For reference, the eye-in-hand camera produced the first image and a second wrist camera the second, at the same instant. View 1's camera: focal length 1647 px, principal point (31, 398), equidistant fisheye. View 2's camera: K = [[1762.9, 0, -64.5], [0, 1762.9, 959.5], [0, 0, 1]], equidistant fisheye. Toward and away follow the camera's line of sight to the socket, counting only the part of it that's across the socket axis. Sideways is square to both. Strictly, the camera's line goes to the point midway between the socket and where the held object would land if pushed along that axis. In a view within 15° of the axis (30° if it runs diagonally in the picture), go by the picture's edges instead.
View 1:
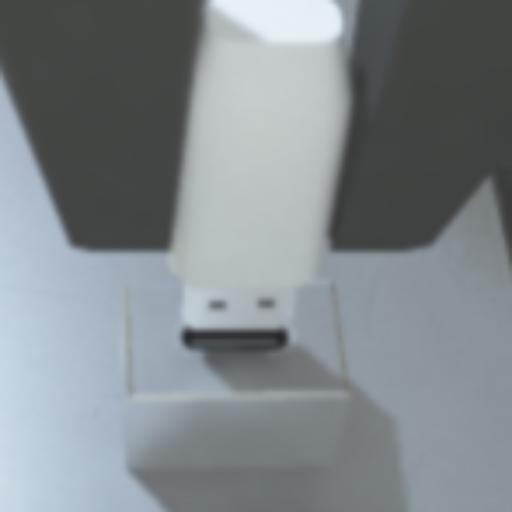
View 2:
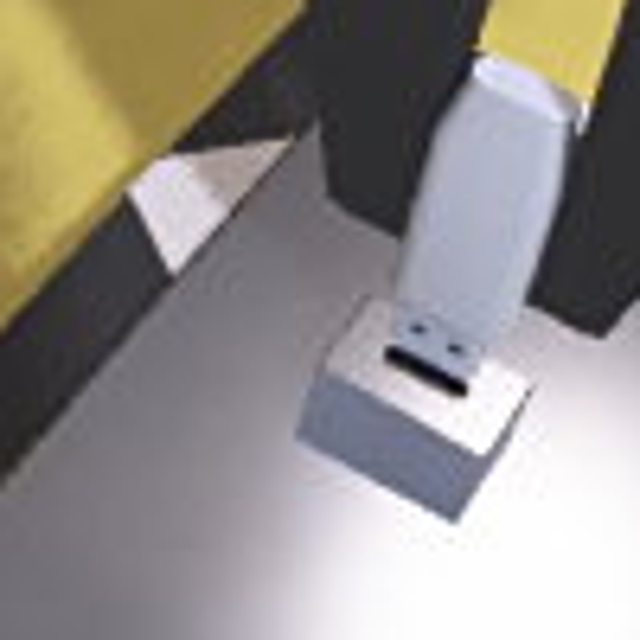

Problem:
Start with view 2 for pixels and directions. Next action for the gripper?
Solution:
It's lined up and straight, so guide it straight in.
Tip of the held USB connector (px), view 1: (237, 317)
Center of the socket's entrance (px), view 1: (235, 336)
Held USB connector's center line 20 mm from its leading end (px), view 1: (259, 140)
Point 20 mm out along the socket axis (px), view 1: (257, 165)
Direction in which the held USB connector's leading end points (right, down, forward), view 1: [0.02, 0.55, 0.83]
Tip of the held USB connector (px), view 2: (434, 355)
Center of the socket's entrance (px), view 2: (427, 373)
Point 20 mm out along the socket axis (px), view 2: (482, 215)
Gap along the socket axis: 2.6 mm
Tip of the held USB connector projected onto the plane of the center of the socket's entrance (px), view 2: (427, 373)
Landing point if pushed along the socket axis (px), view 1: (234, 336)
